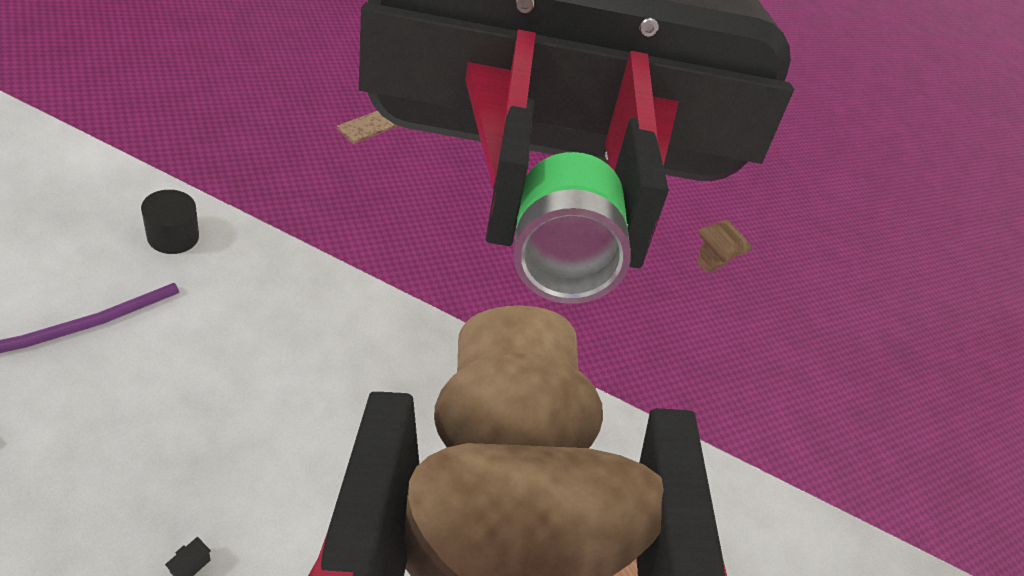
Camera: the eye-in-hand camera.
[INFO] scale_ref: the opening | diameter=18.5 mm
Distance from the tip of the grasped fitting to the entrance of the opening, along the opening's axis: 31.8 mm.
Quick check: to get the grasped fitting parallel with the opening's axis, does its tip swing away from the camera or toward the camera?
Away
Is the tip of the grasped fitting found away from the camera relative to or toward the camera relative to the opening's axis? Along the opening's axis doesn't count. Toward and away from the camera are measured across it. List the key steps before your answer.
Tip at (517, 334), opening at (571, 258)
Gap along the axis ≈ 31.8 mm
Pushed straight in, it lands at (526, 221)
Its miss has a component of 35.8 px toward the camera
Scale that way ≈ 4.38 px/mm
Offset = 35.8 / 4.38 = 8.2 mm
Final answer: Toward
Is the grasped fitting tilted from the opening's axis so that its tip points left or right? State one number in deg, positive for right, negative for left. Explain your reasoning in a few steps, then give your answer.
Tip at (517, 334)
30 mm back along its center line: (520, 540)
If it were straight, that would be at (502, 504)
The difference has a component of 16.4 px right
At about 8.16 px/mm, that's 16.4 / 8.16 = 2.0 mm
Its back end leans asin(2.0 / 30) = 4° that way, so its tip points left
Final answer: -4
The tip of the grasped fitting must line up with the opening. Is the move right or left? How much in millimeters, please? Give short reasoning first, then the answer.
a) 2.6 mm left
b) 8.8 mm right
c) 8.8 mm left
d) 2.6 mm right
Tip at (517, 334), opening at (571, 258)
Gap along the axis ≈ 31.8 mm
Pushed straight in, it lands at (526, 221)
Its miss has a component of 46.3 px left
Scale that way ≈ 5.27 px/mm
Offset = 46.3 / 5.27 = 8.8 mm
Final answer: b
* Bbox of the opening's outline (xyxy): [524, 217, 619, 295]
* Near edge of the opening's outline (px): (574, 217)
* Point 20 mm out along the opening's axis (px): (572, 326)
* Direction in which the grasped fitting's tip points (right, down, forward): [-0.01, -0.85, 0.53]
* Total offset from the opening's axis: 12.0 mm
